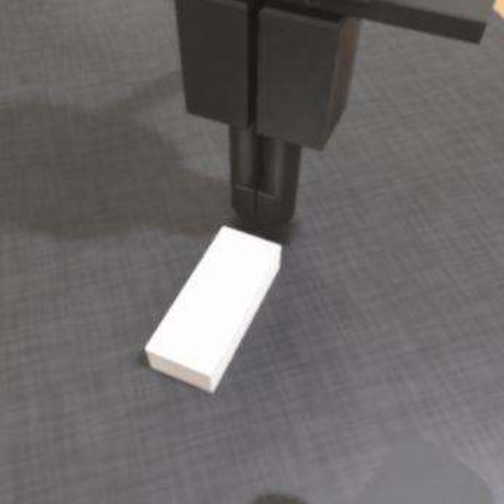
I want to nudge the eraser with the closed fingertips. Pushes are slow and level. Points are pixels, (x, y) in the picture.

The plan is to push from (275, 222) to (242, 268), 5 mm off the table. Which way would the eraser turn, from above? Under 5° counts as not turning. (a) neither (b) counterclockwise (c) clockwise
a
